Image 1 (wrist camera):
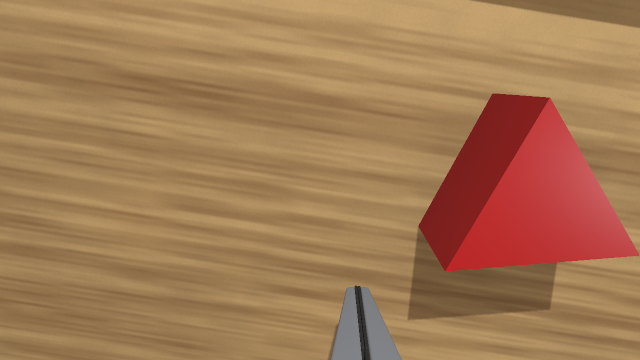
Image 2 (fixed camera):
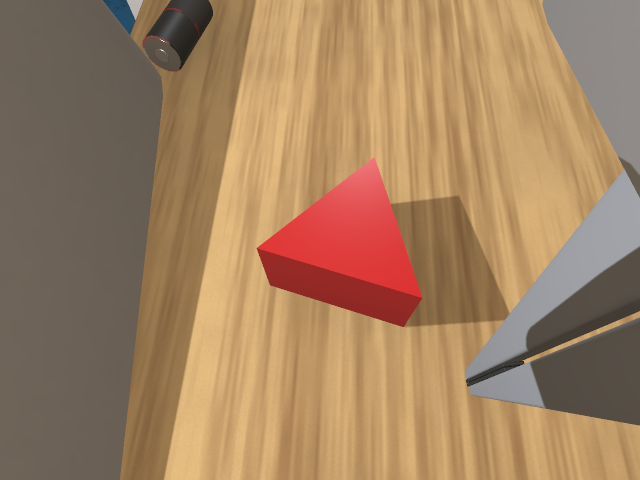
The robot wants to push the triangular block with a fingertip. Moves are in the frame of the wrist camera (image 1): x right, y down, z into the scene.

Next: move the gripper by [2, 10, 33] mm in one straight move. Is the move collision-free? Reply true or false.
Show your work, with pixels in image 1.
Path of the gripper's tip: [357, 292] to [353, 293]
Height above the table: 35 mm to 5 mm
Nothing is in the way.
Answer: true

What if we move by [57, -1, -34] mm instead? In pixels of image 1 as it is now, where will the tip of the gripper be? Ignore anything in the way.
[559, 324]
